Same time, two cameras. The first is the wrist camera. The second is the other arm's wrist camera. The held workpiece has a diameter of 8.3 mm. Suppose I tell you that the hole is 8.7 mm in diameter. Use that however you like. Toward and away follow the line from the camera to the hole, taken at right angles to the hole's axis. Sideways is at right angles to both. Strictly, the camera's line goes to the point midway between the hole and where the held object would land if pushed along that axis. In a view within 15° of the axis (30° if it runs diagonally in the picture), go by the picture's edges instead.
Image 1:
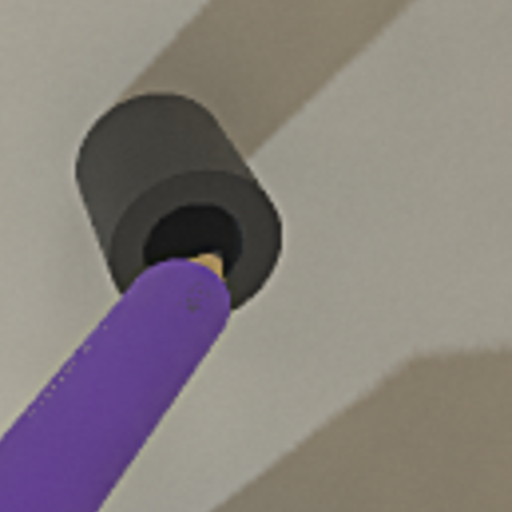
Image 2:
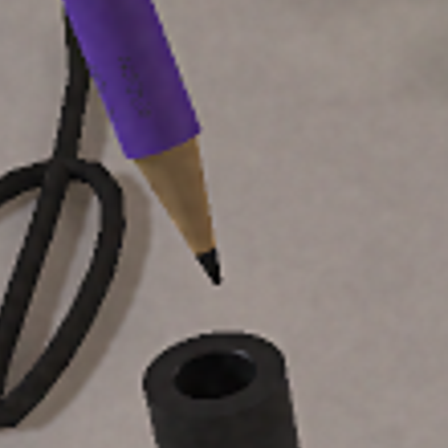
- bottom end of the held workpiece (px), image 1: (217,255)
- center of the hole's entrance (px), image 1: (194,248)
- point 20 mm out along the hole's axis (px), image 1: (229,317)
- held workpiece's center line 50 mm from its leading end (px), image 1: (68,448)
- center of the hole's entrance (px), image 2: (214,373)
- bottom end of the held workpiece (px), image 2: (218,283)
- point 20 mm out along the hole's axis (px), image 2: (182,215)
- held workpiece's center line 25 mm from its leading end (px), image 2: (129,56)
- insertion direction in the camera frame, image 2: [0.06, 0.74, 0.67]
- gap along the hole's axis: 10 mm
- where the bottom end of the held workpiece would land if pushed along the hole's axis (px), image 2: (233,363)
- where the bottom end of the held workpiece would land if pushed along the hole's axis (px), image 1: (199,223)
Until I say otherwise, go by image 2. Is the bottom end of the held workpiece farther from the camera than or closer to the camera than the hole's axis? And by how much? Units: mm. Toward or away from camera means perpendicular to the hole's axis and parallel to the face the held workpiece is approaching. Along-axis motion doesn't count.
farther, 1 mm
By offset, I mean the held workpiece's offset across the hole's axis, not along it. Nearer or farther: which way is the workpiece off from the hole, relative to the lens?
Farther
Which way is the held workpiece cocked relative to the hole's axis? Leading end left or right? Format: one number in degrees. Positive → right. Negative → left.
10
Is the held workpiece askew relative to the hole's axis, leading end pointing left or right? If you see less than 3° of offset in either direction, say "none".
right
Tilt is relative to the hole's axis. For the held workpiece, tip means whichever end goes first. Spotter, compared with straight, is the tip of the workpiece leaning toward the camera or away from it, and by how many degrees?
Toward the camera, 17°
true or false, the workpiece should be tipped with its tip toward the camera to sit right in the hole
false
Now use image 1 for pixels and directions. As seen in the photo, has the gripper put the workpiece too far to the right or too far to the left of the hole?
It has put it too far to the right.
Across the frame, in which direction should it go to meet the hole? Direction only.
left
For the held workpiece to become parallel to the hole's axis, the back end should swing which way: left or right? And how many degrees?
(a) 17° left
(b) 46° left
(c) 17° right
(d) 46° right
c
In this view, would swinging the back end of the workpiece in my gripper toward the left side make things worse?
Yes
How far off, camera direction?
2 mm too close to the camera.
